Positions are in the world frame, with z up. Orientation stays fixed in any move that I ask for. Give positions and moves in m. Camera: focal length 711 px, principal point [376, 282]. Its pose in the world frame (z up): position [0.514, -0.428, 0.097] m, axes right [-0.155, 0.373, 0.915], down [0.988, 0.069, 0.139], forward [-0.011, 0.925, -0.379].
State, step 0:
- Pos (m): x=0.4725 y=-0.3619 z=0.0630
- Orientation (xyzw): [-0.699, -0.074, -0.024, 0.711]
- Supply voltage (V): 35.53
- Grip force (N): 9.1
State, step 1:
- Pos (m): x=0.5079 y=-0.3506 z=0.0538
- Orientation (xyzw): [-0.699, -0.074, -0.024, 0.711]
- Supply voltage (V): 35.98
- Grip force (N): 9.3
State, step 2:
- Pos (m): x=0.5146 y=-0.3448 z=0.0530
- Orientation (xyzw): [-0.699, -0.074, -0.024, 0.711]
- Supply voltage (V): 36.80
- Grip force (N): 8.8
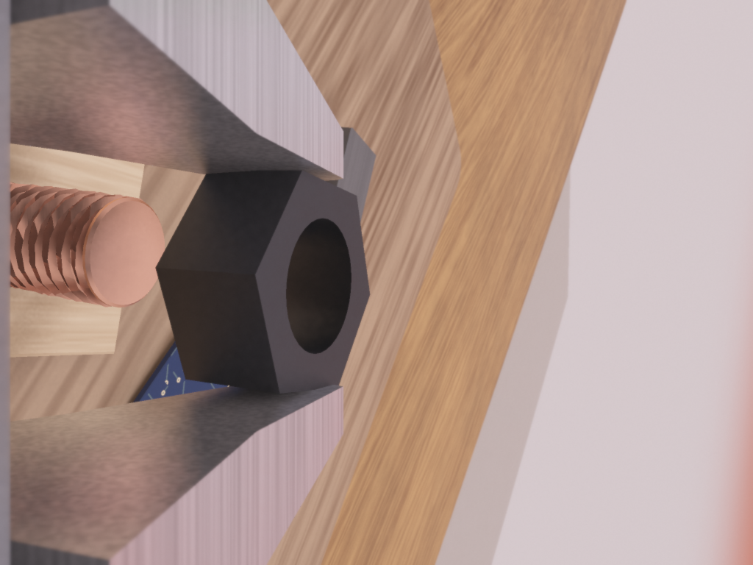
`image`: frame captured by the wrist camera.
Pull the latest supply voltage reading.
36.80 V

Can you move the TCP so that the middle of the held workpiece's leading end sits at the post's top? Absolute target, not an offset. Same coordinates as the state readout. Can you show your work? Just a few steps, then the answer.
Now at x=0.5146 y=-0.3448 z=0.0530
Move by x=-0.0013 y=-0.0011 z=-0.0162
x: 0.5146 - 0.0013 = 0.5133
y: -0.3448 - 0.0011 = -0.3459
z: 0.0530 - 0.0162 = 0.0368
Answer: x=0.5133 y=-0.3459 z=0.0368

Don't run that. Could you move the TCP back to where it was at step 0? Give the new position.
x=0.4725 y=-0.3619 z=0.0630
